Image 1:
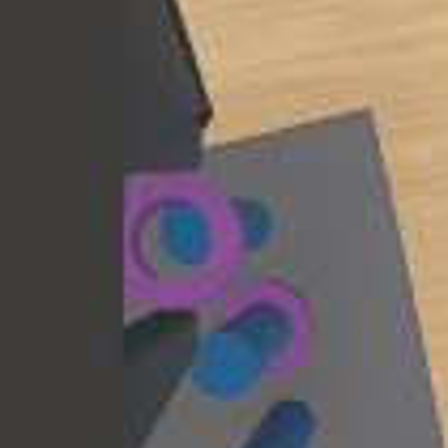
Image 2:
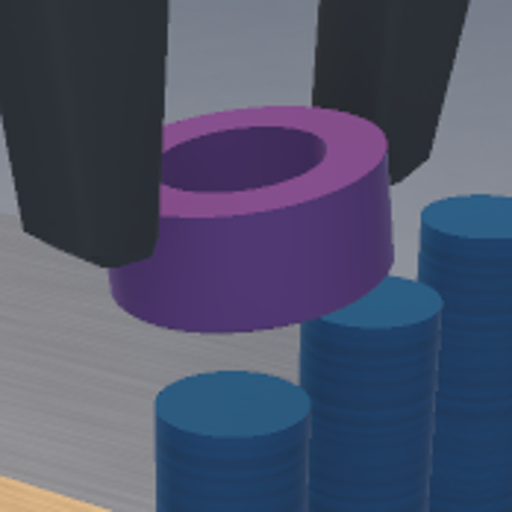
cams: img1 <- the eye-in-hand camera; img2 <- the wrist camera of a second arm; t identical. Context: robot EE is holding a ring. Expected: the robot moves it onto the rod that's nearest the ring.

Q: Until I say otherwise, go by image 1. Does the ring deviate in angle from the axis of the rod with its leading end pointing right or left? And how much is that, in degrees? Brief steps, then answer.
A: Leading end at (179, 243)
10 mm back along its center line: (168, 238)
If it were straight, that would be at (164, 245)
The difference has a component of 4.0 px right
At about 6.69 px/mm, that's 4.0 / 6.69 = 0.6 mm
Its back end leans asin(0.6 / 10) = 3° that way, so its leading end points left
=> left, 3°

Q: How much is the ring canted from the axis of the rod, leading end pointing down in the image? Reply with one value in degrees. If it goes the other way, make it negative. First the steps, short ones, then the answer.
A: Leading end at (179, 243)
10 mm back along its center line: (168, 238)
If it were straight, that would be at (164, 245)
The difference has a component of 7.3 px up in the image
At about 6.86 px/mm, that's 7.3 / 6.86 = 1.1 mm
Its back end leans asin(1.1 / 10) = 6° that way, so its leading end points down in the image
=> 6

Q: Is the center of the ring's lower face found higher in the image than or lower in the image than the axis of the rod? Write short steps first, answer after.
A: Leading end at (179, 243), rod at (193, 230)
Gap along the axis ≈ 9.7 mm
Pushed straight on, it lands at (192, 241)
Its miss has a component of 10.4 px down in the image
Scale that way ≈ 6.05 px/mm
Offset = 10.4 / 6.05 = 1.7 mm
=> lower
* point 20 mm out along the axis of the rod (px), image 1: (164, 233)
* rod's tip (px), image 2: (232, 403)
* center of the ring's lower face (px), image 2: (251, 272)
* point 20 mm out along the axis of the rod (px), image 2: (234, 136)
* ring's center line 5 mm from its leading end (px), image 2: (244, 206)
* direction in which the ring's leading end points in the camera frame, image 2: [0.14, 0.82, 0.56]
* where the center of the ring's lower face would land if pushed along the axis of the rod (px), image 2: (249, 396)
